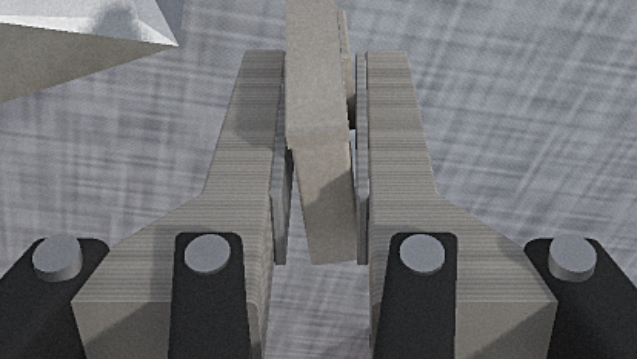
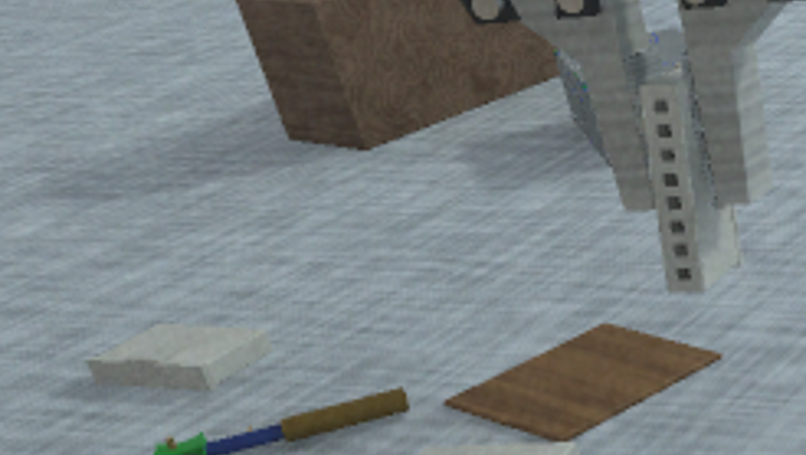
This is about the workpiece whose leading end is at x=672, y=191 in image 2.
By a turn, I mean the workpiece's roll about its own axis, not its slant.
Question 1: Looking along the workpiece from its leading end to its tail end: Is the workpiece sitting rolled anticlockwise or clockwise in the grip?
clockwise
